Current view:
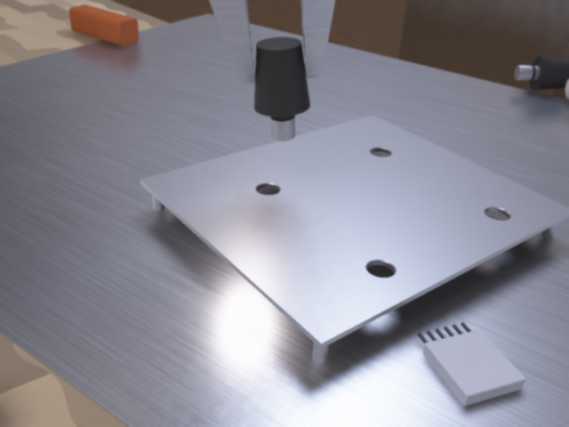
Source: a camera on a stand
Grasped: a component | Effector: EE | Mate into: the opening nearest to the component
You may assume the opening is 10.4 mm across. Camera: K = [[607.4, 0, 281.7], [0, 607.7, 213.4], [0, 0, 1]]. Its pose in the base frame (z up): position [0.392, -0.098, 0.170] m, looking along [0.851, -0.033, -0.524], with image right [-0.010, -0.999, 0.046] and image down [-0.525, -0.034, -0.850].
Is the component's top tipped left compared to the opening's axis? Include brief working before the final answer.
Tip at (283, 136)
30 mm back along its center line: (280, 67)
If it were straight, that would be at (287, 67)
The difference has a component of 7.2 px left
At about 2.51 px/mm, that's 7.2 / 2.51 = 2.9 mm
Its top leans asin(2.9 / 30) = 6° that way, so its tip points right
So: yes
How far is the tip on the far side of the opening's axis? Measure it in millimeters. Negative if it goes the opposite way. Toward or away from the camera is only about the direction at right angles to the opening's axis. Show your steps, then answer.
Tip at (283, 136), opening at (268, 188)
Gap along the axis ≈ 22.9 mm
Pushed straight in, it lands at (281, 183)
Its miss has a component of 5.7 px farther from the camera
Scale that way ≈ 1.11 px/mm
Offset = 5.7 / 1.11 = 5.1 mm
So: 5.1
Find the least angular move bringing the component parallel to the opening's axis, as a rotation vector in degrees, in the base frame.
[5, 0, 0]
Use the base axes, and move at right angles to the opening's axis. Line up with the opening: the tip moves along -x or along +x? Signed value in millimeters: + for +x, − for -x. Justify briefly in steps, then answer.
Move right ≈ -5.7 mm, along [-0.02, -1.00, 0.00]
Move farther from the camera ≈ -5.2 mm, along [1.00, -0.02, 0.00]
x: -5.7 × -0.02 + -5.2 × 1.0 = -5.1 mm
So: -5.1
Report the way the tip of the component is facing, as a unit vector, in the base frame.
[0.00, -0.10, -1.00]
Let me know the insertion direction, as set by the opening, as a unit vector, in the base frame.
[0.00, 0.00, -1.00]
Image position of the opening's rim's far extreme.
(268, 183)
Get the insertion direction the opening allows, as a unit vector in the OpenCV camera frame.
[-0.05, 0.85, 0.52]
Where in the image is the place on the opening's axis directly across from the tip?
(269, 141)
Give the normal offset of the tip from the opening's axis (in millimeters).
7.7 mm
